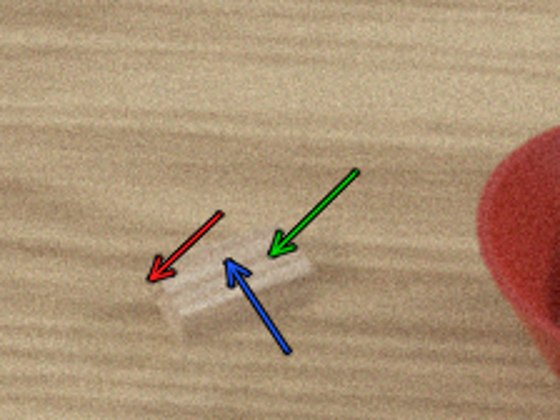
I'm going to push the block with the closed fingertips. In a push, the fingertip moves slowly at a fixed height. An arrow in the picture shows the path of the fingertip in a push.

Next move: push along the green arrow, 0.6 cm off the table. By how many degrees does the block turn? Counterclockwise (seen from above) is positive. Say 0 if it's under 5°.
0
